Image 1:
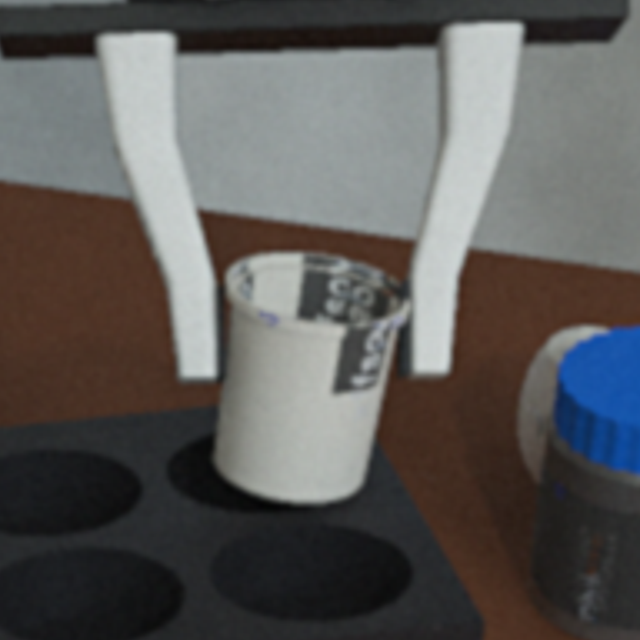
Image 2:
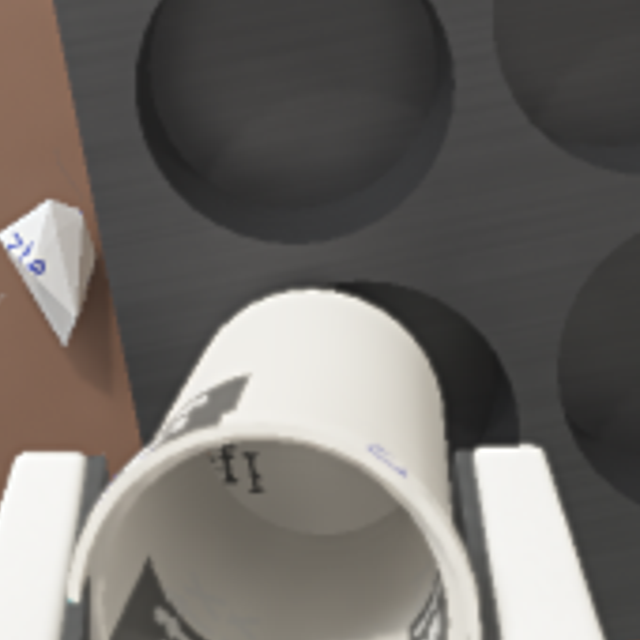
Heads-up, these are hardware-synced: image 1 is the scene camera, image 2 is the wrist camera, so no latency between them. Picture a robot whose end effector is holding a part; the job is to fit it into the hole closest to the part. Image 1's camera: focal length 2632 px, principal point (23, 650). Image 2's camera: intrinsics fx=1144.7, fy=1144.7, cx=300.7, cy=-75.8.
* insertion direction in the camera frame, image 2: [-0.02, -0.04, 1.00]
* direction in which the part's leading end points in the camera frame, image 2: [0.12, -0.04, 0.99]
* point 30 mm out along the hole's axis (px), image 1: (260, 328)
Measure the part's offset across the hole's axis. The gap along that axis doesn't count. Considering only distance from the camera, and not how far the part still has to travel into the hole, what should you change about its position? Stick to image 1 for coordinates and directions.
Move it farther from the camera
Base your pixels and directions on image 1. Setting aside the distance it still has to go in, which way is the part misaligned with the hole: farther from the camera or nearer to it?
Nearer
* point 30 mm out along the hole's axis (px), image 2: (386, 596)
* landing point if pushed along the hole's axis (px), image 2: (315, 405)
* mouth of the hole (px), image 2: (362, 437)
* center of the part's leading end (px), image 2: (316, 414)
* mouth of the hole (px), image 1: (260, 469)
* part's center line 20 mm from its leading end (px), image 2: (294, 510)
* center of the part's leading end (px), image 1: (289, 467)
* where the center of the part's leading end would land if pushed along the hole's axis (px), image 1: (289, 477)
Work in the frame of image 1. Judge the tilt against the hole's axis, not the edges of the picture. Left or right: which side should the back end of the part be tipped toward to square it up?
Left
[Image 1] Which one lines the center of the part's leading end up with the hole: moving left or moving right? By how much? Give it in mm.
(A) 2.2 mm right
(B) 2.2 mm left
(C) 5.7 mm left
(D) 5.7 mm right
C
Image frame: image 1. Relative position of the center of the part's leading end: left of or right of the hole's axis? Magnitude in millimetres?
5.7 mm right
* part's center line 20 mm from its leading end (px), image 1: (304, 373)
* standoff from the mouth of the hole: 2.3 mm
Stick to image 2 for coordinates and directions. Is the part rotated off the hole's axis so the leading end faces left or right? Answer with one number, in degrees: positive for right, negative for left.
7.8
